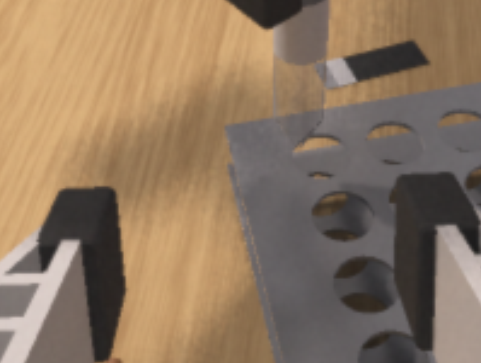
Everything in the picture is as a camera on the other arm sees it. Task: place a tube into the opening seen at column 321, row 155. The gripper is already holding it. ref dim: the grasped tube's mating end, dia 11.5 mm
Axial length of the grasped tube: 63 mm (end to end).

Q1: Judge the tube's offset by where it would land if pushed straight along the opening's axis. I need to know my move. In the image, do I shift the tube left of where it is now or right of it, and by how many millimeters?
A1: Right of it, 6 mm

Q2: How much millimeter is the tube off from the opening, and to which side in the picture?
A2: 6 mm to the left

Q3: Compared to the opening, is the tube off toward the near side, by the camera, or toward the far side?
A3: Toward the near side, 5 mm.
